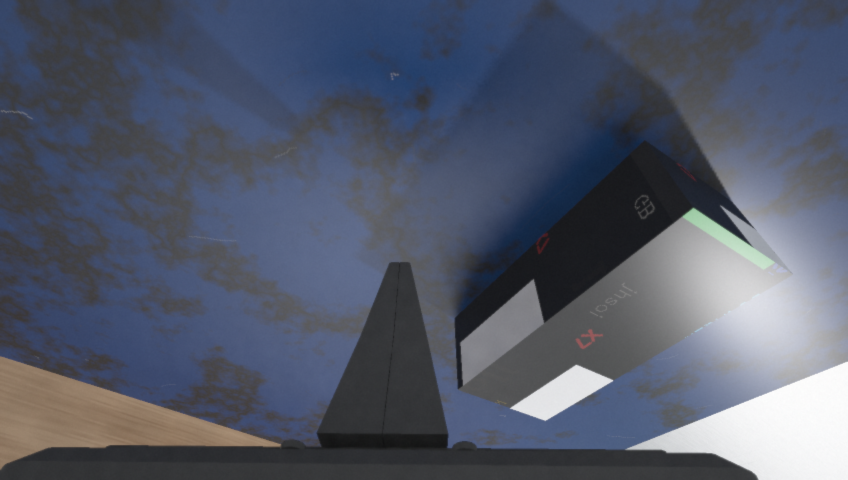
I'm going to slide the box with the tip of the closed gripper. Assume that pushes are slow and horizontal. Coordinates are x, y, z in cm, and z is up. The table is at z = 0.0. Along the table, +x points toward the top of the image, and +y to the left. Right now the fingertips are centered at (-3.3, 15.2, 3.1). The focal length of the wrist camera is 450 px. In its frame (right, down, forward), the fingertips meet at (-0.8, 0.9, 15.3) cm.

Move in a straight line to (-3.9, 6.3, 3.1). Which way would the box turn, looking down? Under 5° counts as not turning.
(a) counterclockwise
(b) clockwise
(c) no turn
b
